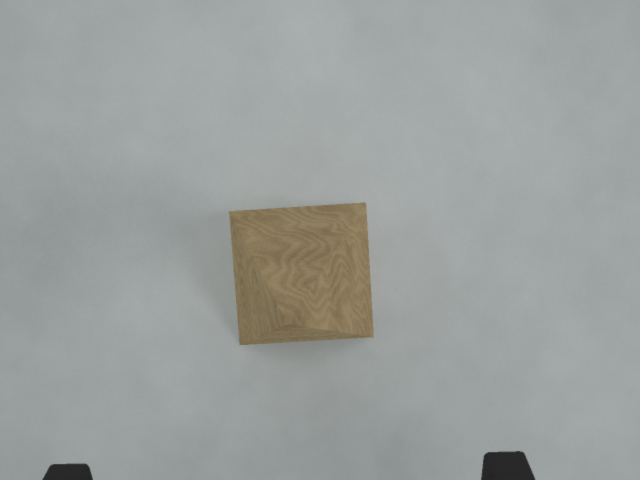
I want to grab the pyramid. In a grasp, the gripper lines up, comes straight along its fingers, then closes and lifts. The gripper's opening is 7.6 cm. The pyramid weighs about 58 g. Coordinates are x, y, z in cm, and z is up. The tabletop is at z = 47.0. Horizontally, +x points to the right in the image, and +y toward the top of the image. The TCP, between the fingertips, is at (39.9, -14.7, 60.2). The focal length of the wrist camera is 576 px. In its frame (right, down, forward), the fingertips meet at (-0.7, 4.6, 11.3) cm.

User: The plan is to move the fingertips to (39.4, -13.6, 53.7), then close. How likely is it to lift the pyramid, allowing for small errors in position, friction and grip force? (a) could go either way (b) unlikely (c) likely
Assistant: a
